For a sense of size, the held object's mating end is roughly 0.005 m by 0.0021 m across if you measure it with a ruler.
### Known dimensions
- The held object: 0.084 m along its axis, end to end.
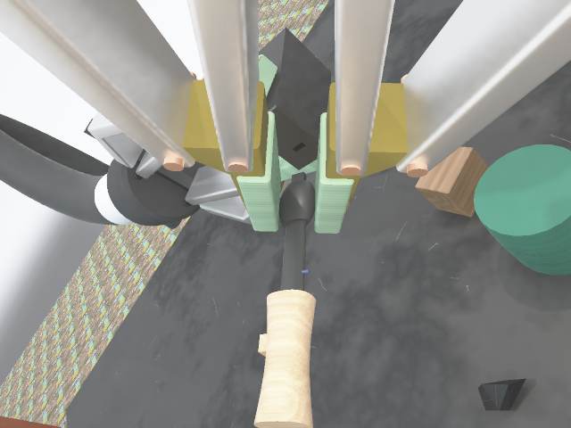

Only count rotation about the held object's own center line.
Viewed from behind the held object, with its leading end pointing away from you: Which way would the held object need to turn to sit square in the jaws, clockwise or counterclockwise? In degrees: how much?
25 degrees clockwise

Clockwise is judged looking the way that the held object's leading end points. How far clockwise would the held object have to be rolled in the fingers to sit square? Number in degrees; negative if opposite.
25

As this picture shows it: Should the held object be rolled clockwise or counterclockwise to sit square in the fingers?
clockwise
